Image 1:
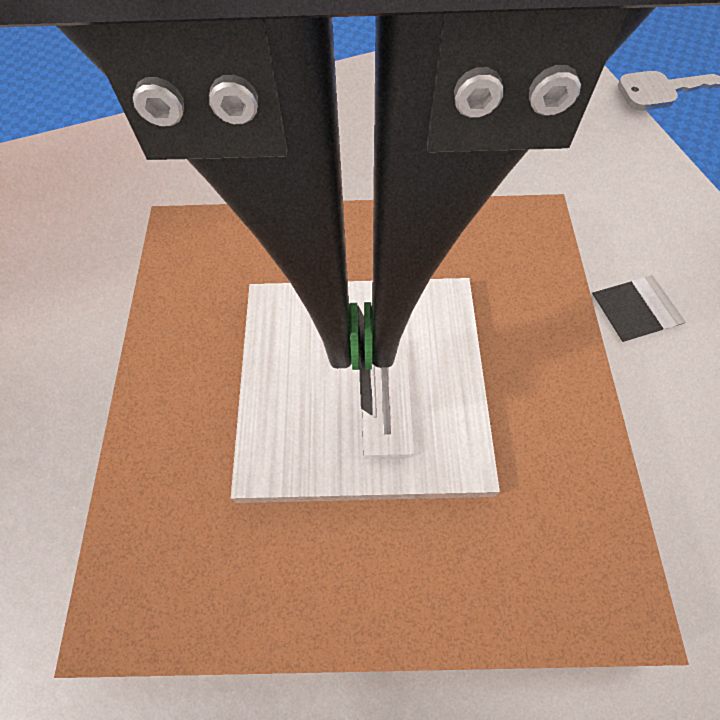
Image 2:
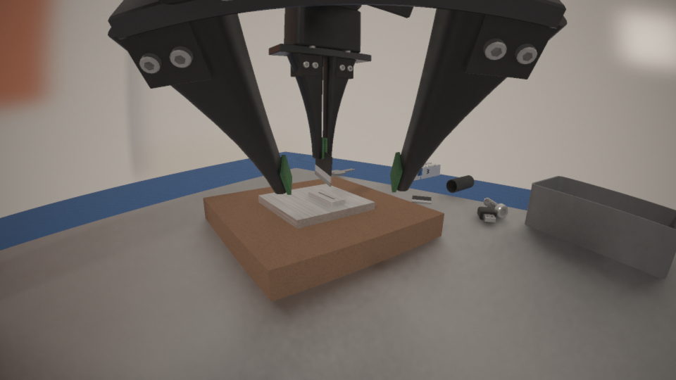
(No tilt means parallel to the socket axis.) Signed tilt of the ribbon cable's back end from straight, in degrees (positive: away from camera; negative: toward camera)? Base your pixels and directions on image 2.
-17°
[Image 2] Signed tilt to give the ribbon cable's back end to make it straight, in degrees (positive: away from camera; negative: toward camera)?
+17°
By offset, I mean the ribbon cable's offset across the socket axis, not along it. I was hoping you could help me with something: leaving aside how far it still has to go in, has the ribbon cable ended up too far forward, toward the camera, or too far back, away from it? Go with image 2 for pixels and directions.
forward
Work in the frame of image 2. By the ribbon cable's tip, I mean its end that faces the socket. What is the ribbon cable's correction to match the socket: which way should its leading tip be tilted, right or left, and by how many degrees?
Right, 2 degrees
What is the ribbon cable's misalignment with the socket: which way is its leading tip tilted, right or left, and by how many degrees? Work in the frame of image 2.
Left, 2 degrees
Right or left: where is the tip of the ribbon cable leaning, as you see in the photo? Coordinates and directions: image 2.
left
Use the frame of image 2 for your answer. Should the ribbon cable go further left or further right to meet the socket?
right
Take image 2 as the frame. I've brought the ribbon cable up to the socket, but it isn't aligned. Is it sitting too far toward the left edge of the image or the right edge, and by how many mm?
The left edge, 3 mm
